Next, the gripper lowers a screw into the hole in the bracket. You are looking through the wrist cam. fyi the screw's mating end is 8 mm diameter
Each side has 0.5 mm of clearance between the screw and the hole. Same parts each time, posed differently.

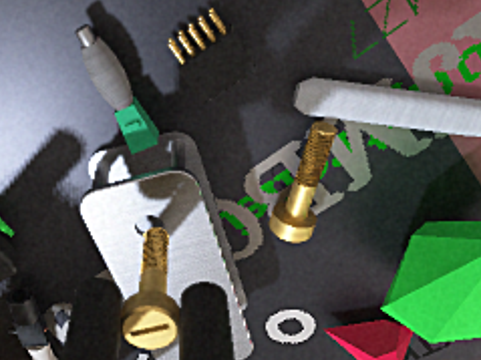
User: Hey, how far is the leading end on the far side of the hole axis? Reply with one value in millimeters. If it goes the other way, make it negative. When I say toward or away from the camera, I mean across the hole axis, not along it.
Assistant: 3.5

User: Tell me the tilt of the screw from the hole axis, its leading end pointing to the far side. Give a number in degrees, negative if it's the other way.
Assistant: 2.6
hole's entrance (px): (149, 226)
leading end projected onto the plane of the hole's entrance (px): (156, 236)

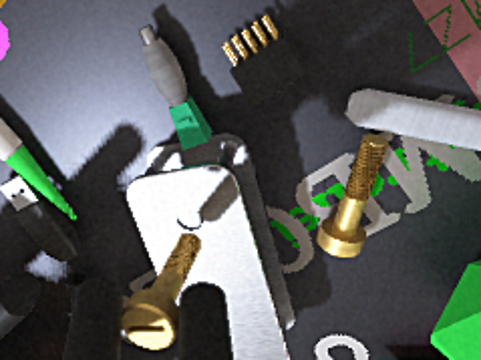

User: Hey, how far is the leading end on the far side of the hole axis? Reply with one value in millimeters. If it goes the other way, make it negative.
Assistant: 1.5
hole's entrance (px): (189, 219)
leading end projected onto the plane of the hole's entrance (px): (196, 226)

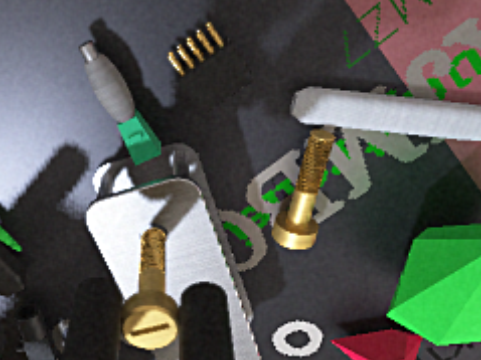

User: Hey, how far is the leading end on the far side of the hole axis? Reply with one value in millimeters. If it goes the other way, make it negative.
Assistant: 0.0

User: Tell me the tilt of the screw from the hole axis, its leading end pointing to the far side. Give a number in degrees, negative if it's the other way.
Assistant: 0.0
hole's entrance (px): (153, 235)
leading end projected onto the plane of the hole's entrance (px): (153, 235)

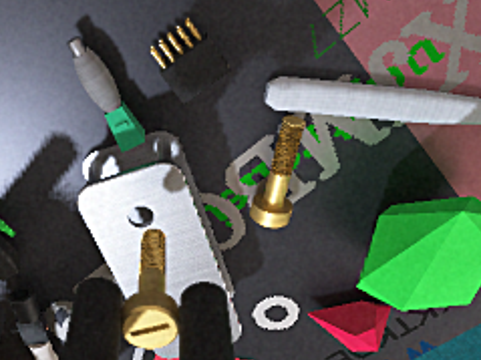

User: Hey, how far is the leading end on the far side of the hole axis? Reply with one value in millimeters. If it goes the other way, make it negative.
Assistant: -3.0

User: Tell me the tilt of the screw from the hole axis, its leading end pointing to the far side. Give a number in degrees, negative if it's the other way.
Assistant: 0.8
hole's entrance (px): (141, 217)
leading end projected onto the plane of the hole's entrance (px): (152, 209)

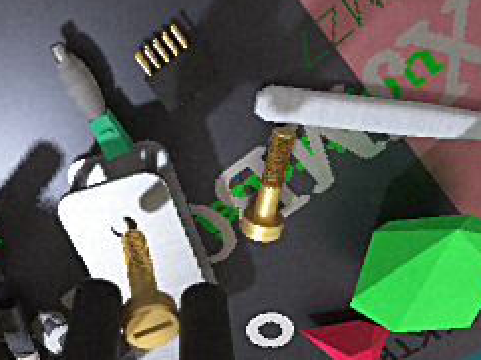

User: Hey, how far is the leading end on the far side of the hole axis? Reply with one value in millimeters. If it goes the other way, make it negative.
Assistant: -3.1

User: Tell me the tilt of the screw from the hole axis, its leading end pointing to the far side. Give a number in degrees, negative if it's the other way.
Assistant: 1.4
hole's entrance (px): (123, 227)
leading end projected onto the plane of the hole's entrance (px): (135, 220)

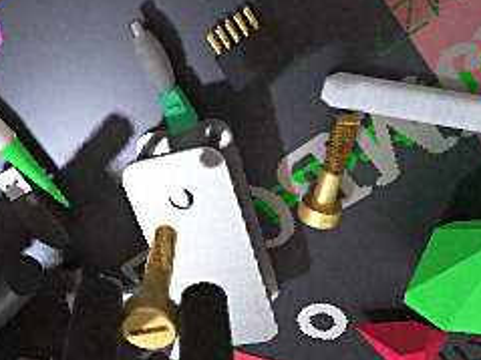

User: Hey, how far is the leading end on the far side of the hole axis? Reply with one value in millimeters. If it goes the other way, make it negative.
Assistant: -1.1

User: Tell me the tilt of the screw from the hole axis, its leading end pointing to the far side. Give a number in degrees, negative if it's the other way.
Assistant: -2.0
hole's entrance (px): (181, 199)
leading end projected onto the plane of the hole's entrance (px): (178, 195)

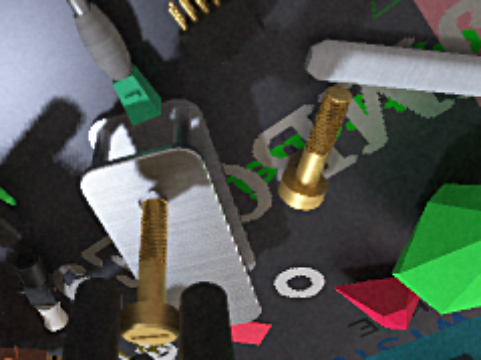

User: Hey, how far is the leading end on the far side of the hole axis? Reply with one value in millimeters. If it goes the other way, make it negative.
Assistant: -1.4

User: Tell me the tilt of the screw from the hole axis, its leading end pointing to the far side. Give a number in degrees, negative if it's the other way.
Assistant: -13.6
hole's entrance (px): (153, 202)
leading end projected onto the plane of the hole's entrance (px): (155, 199)

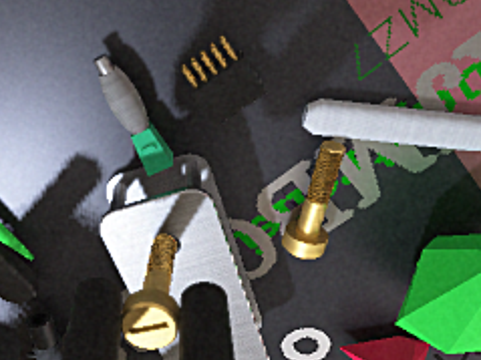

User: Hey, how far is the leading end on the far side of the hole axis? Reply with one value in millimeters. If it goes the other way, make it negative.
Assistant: -1.5

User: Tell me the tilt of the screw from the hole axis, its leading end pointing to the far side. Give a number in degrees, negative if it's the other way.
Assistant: 4.1
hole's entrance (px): (166, 245)
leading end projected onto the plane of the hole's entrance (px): (164, 241)
